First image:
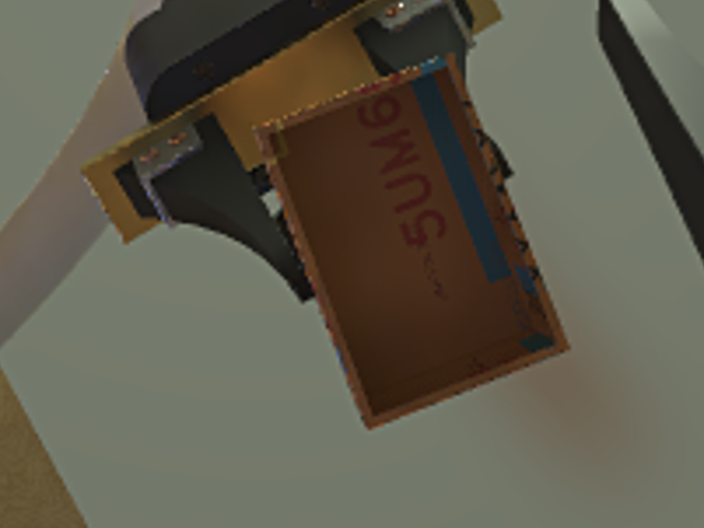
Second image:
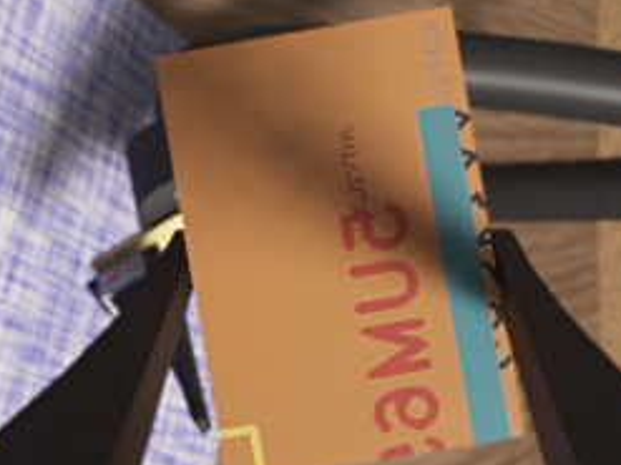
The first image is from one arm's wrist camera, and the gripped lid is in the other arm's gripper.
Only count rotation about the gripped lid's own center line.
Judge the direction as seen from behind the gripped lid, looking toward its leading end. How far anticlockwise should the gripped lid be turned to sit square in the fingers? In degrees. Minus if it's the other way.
-10
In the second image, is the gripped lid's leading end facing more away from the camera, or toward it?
Away
